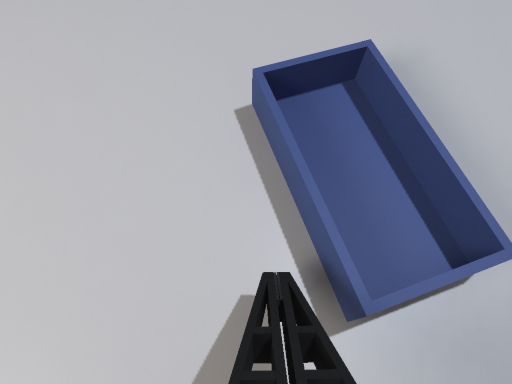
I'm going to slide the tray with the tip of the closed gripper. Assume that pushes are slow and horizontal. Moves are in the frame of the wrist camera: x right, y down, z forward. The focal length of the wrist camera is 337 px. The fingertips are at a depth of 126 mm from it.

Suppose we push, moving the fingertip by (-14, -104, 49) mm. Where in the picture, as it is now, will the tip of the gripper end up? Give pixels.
(244, 57)

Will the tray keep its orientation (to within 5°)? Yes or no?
Yes
